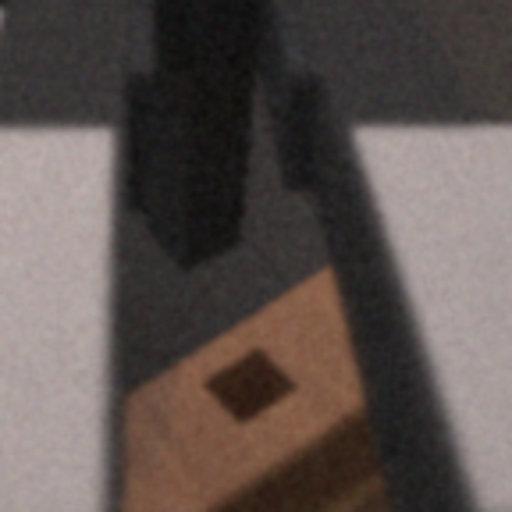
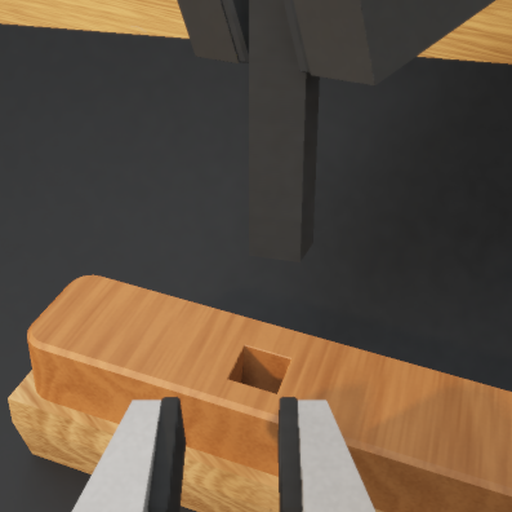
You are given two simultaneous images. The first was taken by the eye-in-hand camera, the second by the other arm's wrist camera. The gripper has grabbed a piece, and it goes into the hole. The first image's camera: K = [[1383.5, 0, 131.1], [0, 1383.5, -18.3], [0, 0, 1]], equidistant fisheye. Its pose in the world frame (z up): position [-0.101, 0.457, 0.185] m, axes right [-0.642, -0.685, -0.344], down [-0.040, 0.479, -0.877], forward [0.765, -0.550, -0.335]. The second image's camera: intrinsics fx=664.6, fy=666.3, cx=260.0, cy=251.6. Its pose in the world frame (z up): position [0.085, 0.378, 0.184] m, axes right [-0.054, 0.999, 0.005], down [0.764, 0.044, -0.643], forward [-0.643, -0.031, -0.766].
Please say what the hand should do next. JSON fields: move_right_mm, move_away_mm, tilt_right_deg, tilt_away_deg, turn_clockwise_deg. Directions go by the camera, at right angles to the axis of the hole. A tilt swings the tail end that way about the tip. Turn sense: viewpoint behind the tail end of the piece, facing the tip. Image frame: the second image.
{"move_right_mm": -1.1, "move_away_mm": 1.6, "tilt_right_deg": 6, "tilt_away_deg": -13, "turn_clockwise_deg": -1}
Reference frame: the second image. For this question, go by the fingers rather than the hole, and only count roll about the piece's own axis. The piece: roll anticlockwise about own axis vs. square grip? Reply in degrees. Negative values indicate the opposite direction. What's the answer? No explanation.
+31
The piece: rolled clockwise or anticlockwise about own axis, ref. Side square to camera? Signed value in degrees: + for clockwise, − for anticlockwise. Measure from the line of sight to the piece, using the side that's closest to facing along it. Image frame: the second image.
+16
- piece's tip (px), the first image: (193, 236)
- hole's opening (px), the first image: (249, 385)
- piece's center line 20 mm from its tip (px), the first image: (199, 115)
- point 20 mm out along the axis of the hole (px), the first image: (222, 284)
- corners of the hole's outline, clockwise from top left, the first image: (200, 383), (258, 346), (299, 386), (240, 425)
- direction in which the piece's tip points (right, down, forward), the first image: [0.00, 0.78, 0.63]
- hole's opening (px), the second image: (260, 368)
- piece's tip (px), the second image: (281, 249)
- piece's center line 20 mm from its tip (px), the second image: (284, 123)
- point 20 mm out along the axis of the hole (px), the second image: (270, 284)
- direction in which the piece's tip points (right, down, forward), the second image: [-0.01, 0.92, 0.39]
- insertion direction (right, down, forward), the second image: [-0.09, 0.81, 0.59]
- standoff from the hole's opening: 2.9 cm
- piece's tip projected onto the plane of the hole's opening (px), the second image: (265, 375)
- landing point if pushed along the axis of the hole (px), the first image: (235, 385)
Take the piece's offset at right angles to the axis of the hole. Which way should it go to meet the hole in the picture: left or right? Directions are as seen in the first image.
Right
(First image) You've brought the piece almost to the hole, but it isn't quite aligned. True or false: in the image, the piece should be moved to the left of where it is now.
False
